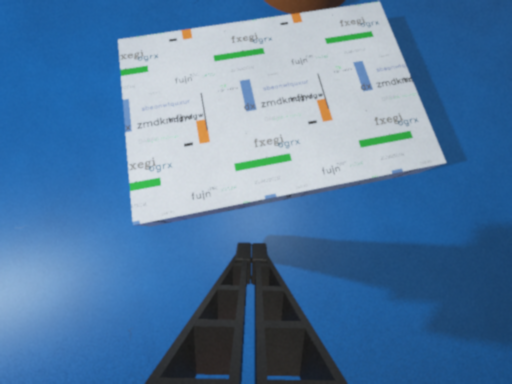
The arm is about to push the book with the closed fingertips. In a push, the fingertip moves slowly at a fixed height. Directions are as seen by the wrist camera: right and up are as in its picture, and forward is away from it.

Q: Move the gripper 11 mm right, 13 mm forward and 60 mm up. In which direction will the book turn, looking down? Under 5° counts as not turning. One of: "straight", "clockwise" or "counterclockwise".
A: straight

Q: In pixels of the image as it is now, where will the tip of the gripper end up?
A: [269, 154]

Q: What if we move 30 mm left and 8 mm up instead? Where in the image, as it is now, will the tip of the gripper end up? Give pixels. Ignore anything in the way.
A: [199, 239]

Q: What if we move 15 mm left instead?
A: [225, 253]

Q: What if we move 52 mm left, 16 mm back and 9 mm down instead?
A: [146, 282]

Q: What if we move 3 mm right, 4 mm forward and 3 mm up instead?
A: [256, 246]

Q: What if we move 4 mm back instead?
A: [251, 255]
